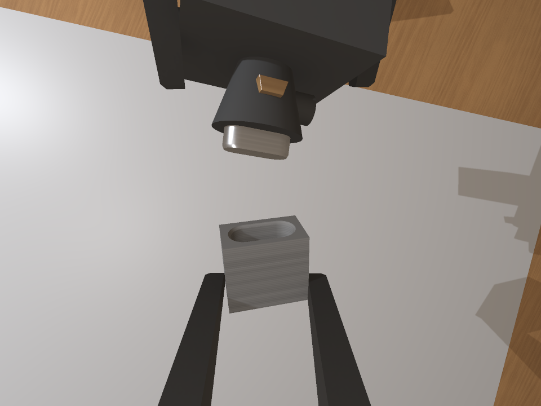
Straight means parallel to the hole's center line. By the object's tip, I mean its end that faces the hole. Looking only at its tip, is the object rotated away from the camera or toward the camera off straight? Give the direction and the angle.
Toward the camera, 26°

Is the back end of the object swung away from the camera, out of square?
Yes

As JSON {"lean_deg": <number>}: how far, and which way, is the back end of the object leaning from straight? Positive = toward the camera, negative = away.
{"lean_deg": -26}

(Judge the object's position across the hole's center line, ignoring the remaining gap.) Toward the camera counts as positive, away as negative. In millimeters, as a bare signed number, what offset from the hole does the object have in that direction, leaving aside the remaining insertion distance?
-1.8

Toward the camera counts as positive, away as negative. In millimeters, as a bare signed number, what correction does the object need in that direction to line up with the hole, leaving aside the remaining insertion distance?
1.8

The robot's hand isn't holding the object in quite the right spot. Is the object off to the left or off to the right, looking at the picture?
It's off to the left.

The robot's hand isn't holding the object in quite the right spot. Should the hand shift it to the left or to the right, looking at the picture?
It should shift it to the right.

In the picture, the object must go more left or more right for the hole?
More right

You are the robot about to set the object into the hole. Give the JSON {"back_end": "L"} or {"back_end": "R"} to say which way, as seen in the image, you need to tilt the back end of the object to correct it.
{"back_end": "L"}

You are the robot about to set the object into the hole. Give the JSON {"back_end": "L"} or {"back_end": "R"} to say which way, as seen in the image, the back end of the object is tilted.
{"back_end": "R"}

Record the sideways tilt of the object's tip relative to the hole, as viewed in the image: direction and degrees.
Left, 9°
